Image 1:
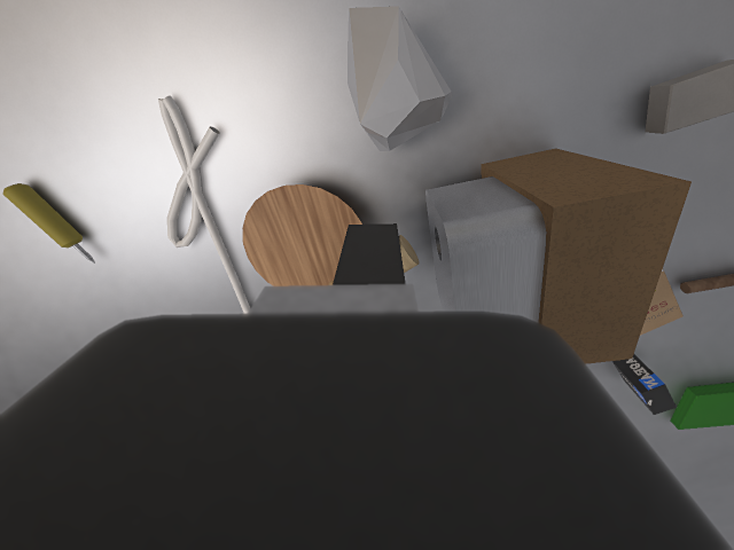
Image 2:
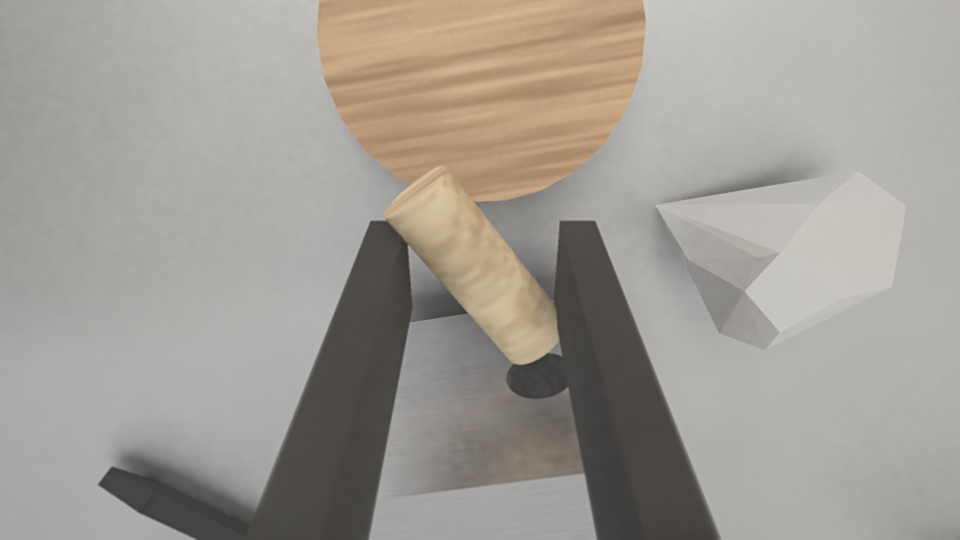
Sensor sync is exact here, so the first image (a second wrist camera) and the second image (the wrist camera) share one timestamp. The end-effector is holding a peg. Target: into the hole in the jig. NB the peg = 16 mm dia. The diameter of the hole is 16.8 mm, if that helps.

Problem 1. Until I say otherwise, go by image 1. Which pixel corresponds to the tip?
(409, 249)
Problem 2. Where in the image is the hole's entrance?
(437, 243)
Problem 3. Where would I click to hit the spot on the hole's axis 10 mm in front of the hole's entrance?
(416, 247)
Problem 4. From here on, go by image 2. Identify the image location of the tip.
(536, 337)
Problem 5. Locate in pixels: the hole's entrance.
(539, 374)
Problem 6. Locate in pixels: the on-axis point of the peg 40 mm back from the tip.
(425, 204)
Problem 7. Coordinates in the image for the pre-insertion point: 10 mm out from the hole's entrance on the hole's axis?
(534, 342)
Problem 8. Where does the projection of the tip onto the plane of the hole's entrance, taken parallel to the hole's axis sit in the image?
(543, 381)
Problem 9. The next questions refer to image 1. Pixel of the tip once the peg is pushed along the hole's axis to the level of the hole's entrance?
(438, 244)
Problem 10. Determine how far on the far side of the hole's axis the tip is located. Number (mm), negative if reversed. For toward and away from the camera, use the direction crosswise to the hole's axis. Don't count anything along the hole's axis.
-2.8
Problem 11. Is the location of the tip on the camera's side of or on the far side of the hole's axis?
camera's side
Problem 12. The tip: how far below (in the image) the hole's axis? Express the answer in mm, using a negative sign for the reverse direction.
0.6
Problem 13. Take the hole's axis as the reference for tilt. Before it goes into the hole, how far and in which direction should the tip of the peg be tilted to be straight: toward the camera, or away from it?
14° away from the camera
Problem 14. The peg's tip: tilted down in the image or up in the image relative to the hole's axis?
up
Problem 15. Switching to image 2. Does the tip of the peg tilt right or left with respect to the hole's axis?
right
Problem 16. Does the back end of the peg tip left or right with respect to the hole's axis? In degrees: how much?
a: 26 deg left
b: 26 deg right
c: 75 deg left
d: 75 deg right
a
